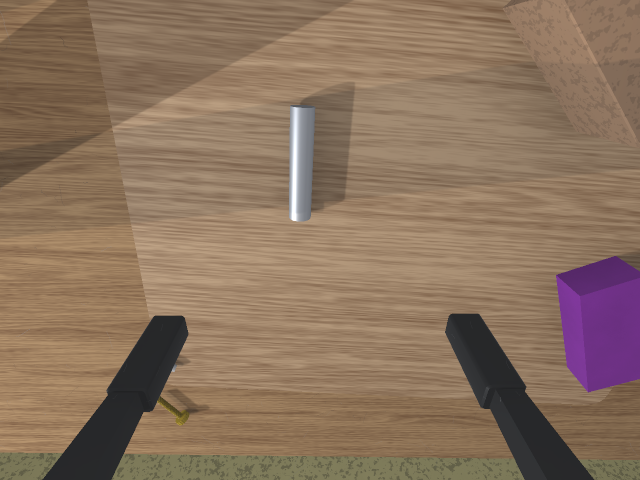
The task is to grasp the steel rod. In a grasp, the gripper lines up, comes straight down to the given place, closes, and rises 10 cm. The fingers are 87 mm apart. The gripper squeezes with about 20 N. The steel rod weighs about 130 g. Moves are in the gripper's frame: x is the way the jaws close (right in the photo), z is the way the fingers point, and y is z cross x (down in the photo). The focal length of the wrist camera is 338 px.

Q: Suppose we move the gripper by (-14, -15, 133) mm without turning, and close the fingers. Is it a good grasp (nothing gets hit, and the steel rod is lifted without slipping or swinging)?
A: No
